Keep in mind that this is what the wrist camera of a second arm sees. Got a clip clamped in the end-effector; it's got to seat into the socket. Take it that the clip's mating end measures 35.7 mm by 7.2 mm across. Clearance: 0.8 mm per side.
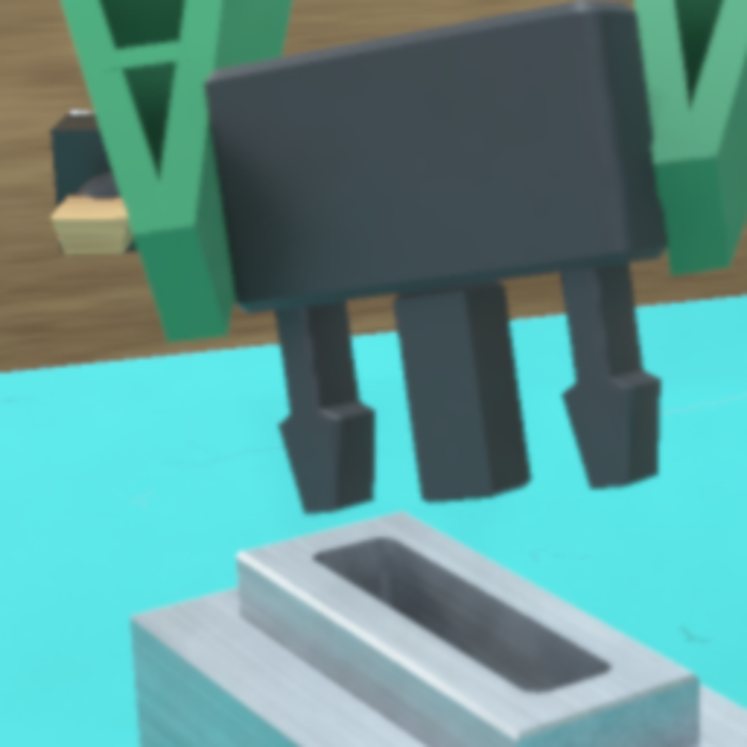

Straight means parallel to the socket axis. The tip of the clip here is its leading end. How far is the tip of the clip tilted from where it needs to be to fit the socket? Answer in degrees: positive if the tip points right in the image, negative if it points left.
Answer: +6.5°

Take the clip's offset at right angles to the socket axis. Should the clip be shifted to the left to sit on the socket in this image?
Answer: Yes

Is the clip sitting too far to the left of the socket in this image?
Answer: No

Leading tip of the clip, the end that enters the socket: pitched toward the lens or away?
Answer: Toward the lens

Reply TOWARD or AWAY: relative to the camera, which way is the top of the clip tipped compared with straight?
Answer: AWAY

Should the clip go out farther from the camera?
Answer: No

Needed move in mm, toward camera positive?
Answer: 1.8 mm
